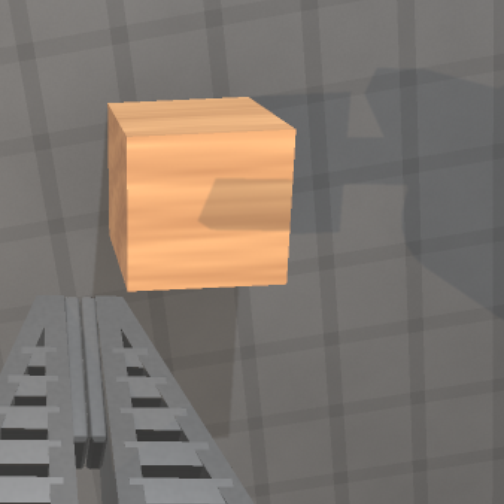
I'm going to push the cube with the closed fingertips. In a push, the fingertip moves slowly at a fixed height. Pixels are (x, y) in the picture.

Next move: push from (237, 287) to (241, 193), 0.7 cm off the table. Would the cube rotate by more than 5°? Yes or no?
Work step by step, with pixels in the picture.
In the picture, it goes mostly up.
The center of mass is at (191, 188). Projected to the push's height, it's at (180, 172).
The push's line passes right of the center of mass.
Pushing up, right of the center of mass, turns it counterclockwise.
Answer: Yes
